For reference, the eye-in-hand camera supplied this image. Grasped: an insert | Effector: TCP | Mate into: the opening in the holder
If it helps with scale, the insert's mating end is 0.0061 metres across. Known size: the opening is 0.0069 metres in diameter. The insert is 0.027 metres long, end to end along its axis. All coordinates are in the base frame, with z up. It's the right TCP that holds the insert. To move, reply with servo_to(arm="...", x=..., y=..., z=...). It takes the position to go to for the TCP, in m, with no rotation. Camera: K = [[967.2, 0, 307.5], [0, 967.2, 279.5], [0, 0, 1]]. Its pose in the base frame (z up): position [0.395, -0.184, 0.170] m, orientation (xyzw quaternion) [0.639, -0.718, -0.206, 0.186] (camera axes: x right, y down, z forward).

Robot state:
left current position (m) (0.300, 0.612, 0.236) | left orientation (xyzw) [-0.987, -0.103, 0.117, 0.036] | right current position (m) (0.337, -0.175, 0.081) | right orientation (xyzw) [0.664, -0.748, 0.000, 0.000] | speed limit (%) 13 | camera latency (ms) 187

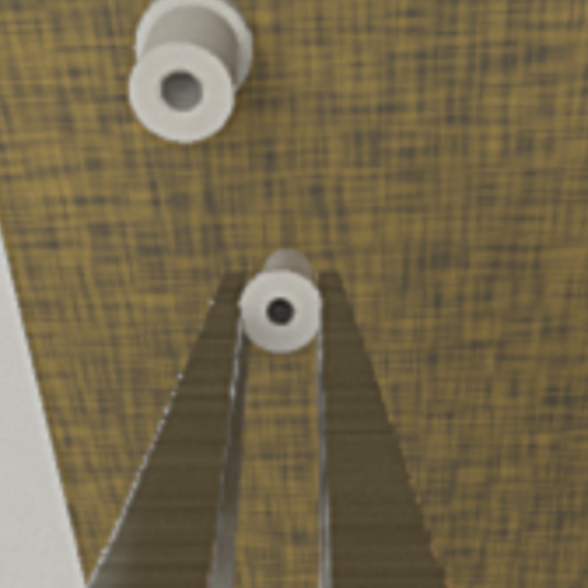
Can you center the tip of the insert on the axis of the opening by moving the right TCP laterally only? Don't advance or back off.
servo_to(arm="right", x=0.347, y=-0.159, z=0.081)
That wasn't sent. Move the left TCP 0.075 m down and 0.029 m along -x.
servo_to(arm="left", x=0.271, y=0.612, z=0.161)
